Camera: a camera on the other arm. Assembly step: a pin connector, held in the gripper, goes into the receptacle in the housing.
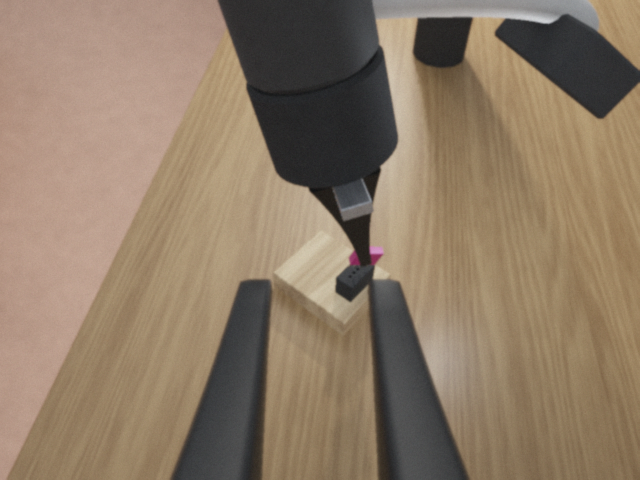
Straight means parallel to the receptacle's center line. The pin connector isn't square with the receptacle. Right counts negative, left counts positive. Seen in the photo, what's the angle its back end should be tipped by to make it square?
18°

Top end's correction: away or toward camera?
away

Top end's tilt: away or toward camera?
toward

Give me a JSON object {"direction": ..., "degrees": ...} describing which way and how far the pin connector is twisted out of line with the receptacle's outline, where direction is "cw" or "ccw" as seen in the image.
{"direction": "cw", "degrees": 40}

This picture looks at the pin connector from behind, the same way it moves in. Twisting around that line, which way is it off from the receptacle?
Clockwise.
